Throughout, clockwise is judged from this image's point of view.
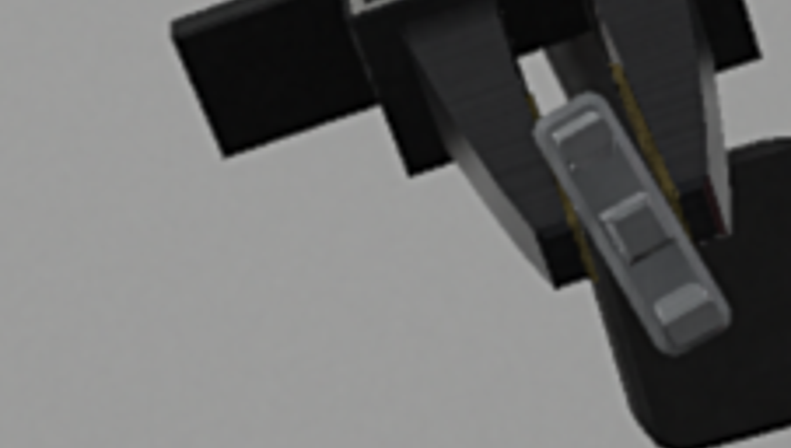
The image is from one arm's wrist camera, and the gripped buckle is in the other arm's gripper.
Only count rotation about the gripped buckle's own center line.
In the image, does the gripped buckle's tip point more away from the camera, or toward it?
Toward
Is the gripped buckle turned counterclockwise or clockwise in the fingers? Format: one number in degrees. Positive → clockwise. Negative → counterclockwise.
-11
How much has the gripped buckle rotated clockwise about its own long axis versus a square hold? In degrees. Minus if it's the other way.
-11
